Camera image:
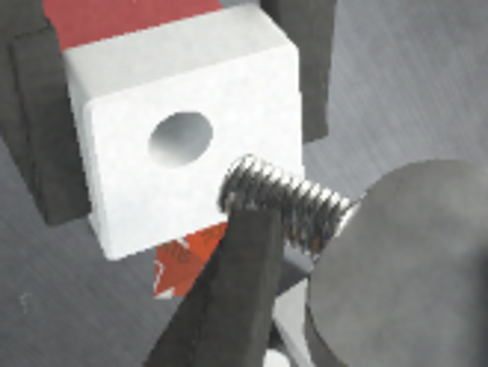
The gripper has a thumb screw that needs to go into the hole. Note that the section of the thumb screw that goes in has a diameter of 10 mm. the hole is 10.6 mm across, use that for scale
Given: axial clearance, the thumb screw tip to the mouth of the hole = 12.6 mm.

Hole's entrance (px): [180, 139]
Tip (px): [234, 183]
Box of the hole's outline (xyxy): [147, 110, 212, 168]
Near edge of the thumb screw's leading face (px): [229, 165]
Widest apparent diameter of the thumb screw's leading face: 67 px
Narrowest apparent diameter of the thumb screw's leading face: 25 px
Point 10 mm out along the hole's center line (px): [203, 175]
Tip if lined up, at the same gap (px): [209, 185]
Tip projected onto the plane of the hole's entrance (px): [204, 137]

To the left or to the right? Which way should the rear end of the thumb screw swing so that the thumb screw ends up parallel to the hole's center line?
Left

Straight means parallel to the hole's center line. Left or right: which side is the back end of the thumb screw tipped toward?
Right

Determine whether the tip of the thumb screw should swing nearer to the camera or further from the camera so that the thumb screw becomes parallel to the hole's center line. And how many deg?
21° further

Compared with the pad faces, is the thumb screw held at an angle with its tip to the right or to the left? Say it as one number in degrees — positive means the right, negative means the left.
-63

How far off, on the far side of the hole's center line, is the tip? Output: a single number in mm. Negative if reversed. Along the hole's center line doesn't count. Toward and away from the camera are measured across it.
2

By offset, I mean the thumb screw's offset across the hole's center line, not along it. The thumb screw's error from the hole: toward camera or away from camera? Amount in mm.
Away from camera, 2 mm.

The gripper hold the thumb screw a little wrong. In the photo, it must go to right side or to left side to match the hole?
Left side

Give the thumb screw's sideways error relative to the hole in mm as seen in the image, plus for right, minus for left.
+3 mm
